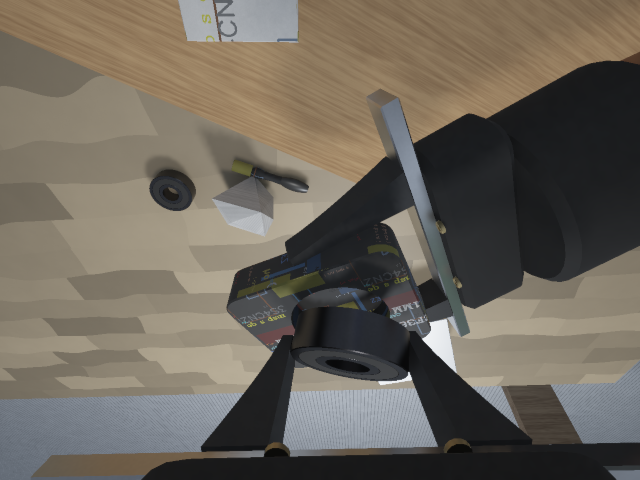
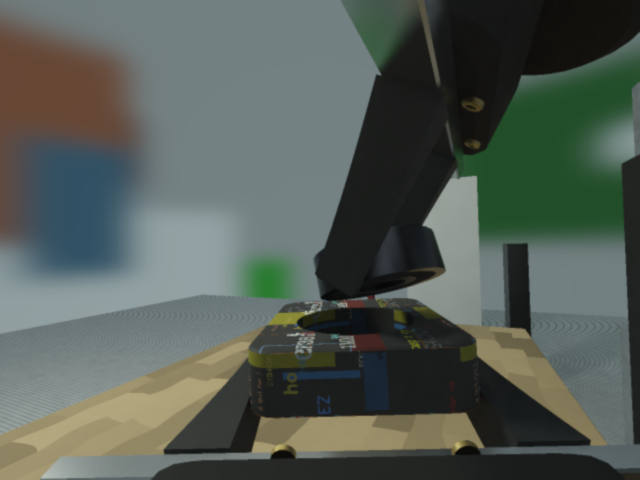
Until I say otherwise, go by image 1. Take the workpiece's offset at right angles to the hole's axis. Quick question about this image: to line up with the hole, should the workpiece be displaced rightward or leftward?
It should be displaced leftward.

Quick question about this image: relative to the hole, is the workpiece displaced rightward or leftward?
It's displaced rightward.

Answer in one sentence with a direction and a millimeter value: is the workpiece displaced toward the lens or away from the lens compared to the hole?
It is displaced 10.5 mm toward the lens.

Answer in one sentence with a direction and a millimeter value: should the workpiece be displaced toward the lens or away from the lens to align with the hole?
It should be displaced 10.5 mm away from the lens.

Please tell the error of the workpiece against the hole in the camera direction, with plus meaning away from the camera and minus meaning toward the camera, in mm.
-10.5 mm

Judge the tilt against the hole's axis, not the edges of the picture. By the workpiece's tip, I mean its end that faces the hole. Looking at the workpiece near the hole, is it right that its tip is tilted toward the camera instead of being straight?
Yes

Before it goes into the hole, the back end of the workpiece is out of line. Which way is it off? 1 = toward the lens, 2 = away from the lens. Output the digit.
2

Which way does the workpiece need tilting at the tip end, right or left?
Left

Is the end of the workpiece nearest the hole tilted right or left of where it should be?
right
